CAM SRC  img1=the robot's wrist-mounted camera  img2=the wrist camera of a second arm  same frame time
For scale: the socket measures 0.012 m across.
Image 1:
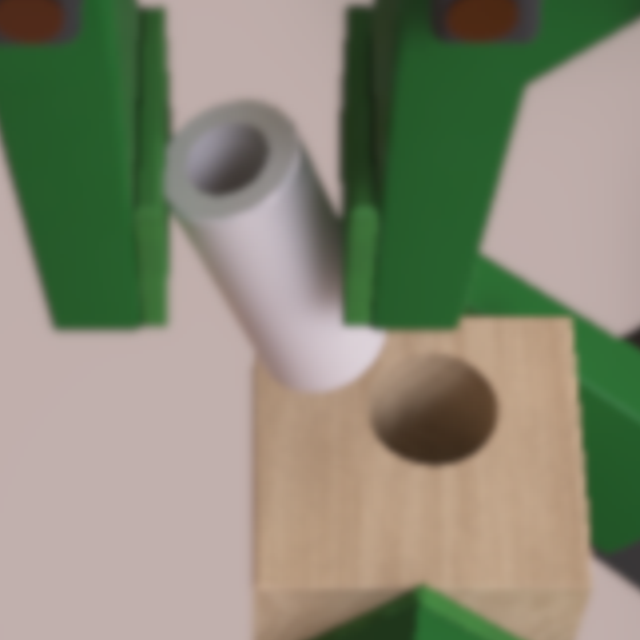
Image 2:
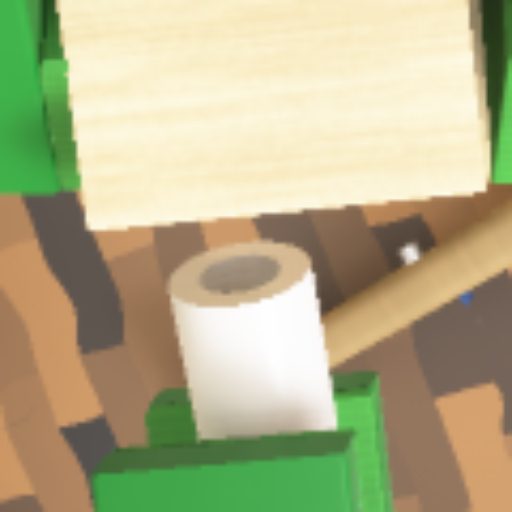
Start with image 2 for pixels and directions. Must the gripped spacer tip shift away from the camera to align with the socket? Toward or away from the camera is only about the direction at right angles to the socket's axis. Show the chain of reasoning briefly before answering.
Image 2: tip at (239,273), socket at (251,195)
Image 1: tip at (321,334), socket at (432,408)
Let g be the gap along the axis, d the offset away from image 2's camera, and s the offset to the right in image 2
s ≈ -1.7 mm
In image 2 it looks 6.1 mm out along the axis: 0.99 g - 0.1 d = 6.1
In image 1 it looks -10.6 mm across the axis (right is positive): -1.0 d + 0.02 s = -10.6
Solving: g = 7.2 mm, d = 10.6 mm
=> No
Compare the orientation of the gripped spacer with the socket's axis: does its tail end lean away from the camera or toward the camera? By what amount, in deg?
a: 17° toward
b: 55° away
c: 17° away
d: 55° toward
c
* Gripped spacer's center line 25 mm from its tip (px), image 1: (232,168)
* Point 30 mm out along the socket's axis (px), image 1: (462,208)
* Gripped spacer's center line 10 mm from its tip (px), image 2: (259,381)
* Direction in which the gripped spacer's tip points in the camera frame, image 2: [-0.15, -0.86, -0.49]
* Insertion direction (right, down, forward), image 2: [-0.11, -0.97, -0.21]
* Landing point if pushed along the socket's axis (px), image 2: (228,184)
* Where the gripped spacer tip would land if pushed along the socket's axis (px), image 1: (319,378)
